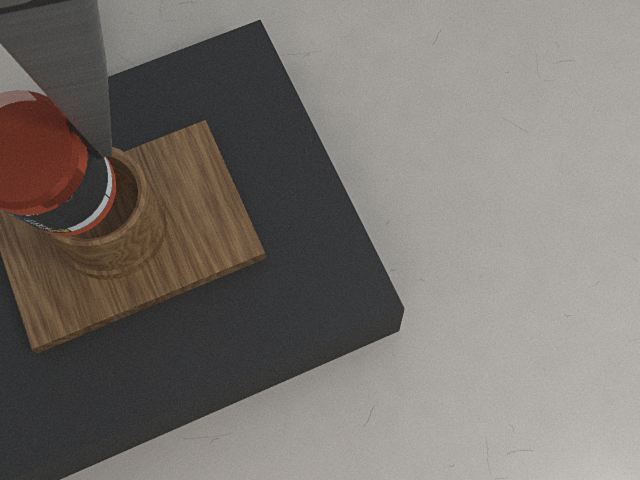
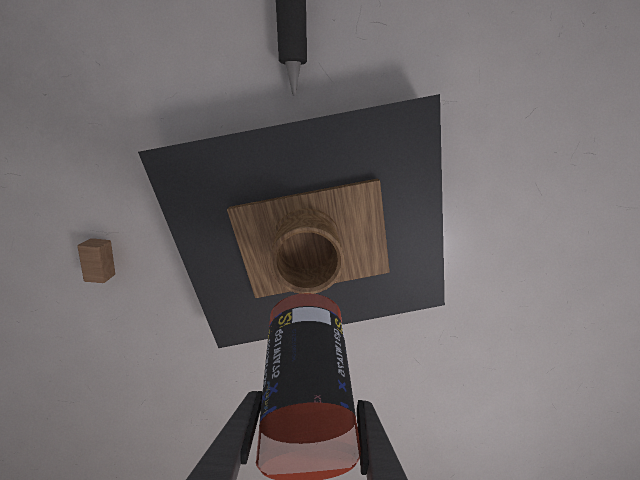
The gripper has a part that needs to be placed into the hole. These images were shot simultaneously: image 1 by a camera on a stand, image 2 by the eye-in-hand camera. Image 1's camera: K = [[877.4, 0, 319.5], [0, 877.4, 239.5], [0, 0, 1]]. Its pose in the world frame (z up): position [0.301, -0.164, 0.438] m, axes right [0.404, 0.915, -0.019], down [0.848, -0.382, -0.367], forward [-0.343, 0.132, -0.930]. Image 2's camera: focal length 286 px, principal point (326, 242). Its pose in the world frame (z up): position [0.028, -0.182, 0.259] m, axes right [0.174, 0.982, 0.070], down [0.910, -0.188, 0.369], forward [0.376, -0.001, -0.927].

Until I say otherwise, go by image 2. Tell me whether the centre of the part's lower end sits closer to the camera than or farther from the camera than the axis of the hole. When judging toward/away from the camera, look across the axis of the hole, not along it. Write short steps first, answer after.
Image 2: leading end at (305, 314), hole at (307, 262)
Image 1: leading end at (67, 187), hole at (90, 193)
Let g be the gap along the axis, d the offset away from image 2's camera, and s the offset to the right in image 2
s ≈ -1.3 mm
In image 2 it looks 29.2 mm out along the axis: 0.43 g + 0.9 d + 0.01 s = 29.2
In image 1 it looks 6.7 mm out along the axis: 0.48 g - 0.82 d - 0.31 s = 6.7
Solving: g = 37.8 mm, d = 14.4 mm
Answer: farther
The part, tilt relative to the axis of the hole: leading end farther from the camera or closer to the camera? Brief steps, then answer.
If it were straight, the part would be seen about 36° from end-on
It's seen about 51° from end-on
Its back end leans 51 - 36 = 15° farther from the camera, so its leading end points closer to the camera
Answer: closer
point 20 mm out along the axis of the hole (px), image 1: (78, 174)
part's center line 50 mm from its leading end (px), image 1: (33, 161)
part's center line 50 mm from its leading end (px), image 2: (308, 409)
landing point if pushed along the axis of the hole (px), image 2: (305, 281)
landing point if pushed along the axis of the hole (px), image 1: (91, 223)
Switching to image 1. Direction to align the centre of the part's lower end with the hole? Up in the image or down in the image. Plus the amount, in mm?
up, 14.4 mm
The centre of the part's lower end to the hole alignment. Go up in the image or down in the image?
up
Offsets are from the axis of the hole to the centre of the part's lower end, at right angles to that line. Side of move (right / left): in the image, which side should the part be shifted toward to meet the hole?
Left
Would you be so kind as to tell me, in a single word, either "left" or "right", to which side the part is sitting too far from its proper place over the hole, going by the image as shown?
right
